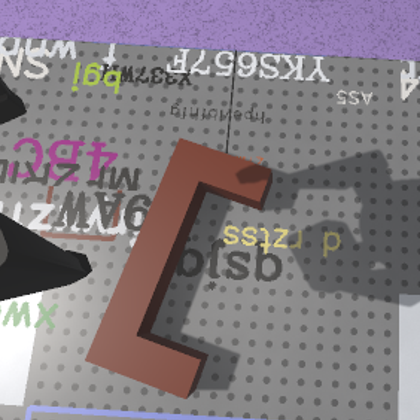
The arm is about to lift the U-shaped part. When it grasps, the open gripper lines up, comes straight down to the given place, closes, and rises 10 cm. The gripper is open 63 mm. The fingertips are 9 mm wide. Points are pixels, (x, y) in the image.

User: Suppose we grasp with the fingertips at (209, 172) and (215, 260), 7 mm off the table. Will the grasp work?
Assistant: No.
